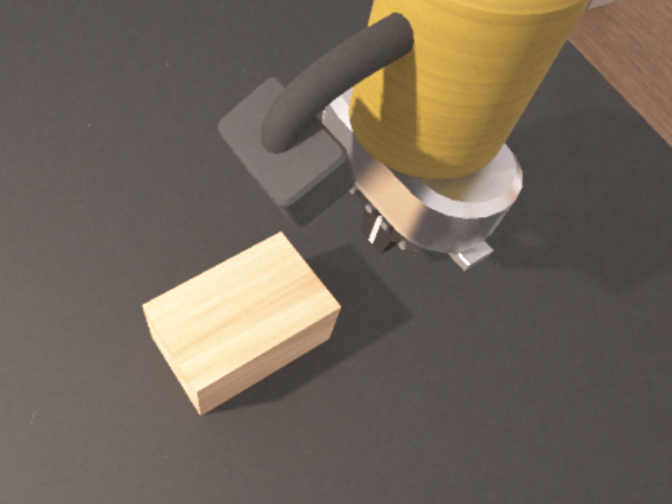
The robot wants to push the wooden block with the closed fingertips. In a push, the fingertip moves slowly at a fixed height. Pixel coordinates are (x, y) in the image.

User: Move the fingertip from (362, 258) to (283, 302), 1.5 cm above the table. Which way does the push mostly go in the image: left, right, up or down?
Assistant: left

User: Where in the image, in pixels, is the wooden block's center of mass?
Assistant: (241, 323)

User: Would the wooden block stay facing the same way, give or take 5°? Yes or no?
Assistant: Yes
